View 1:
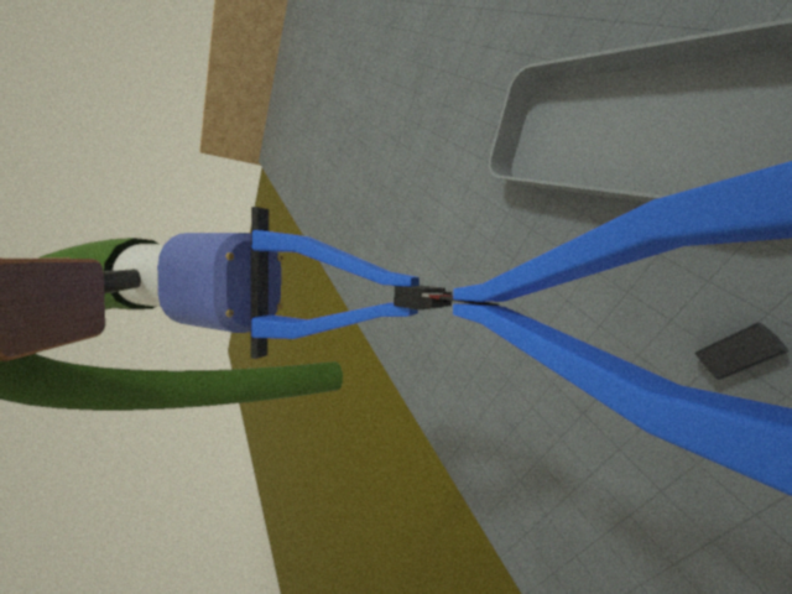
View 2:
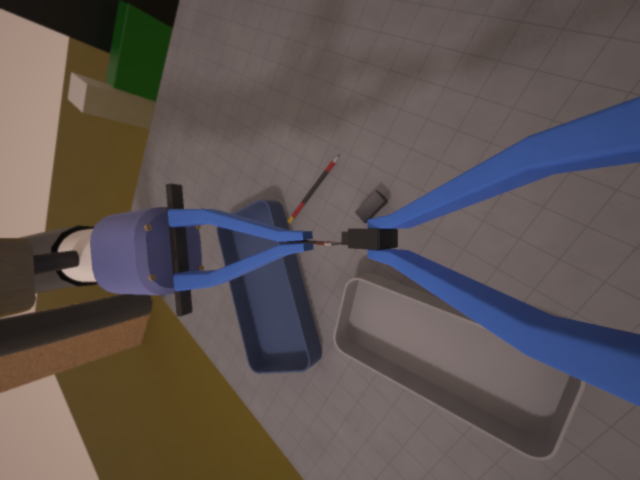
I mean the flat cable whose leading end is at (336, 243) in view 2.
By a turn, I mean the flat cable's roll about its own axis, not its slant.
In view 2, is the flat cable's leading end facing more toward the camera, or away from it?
toward
